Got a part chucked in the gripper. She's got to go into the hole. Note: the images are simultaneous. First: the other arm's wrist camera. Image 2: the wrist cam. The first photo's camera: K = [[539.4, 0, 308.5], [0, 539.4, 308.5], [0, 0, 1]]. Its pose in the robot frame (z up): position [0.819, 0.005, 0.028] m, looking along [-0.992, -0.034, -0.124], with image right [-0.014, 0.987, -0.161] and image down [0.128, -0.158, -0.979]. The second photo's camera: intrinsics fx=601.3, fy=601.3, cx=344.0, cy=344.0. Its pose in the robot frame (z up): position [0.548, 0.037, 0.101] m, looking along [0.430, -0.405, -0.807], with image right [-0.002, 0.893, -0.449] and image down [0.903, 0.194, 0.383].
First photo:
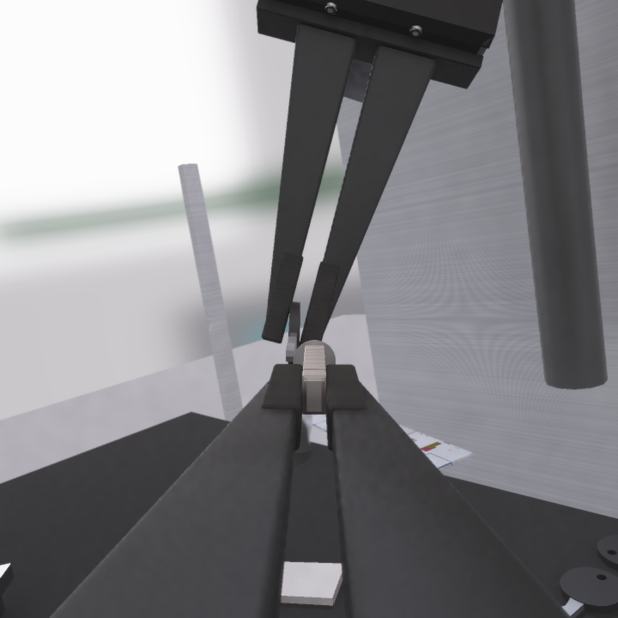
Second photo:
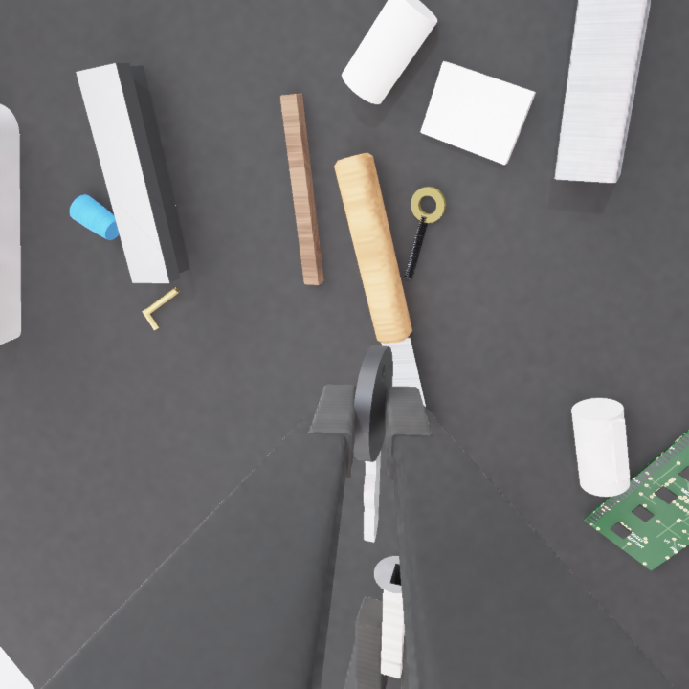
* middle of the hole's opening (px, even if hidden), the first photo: (314, 360)
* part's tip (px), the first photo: (289, 353)
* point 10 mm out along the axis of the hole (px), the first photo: (314, 353)
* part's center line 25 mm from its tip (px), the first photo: (293, 340)
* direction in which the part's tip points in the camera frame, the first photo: [-0.01, 0.10, -1.00]
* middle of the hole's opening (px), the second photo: (398, 574)
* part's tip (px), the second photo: (370, 538)
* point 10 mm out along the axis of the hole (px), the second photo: (399, 544)
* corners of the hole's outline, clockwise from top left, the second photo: (395, 563), (406, 565), (401, 585), (389, 583)
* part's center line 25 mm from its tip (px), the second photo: (372, 454)
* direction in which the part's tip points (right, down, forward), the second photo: [-0.01, 0.92, 0.40]
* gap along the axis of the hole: 9.8 mm
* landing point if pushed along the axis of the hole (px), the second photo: (369, 567)
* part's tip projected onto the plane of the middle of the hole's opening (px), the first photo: (288, 361)
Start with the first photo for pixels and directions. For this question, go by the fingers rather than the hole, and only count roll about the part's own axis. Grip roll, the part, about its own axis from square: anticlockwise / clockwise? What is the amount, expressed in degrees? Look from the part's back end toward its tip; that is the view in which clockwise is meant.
12.4° clockwise
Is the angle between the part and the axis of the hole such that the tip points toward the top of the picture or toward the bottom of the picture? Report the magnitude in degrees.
2.6° up
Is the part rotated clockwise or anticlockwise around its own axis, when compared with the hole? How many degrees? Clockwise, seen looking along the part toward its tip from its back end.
1.7° anticlockwise
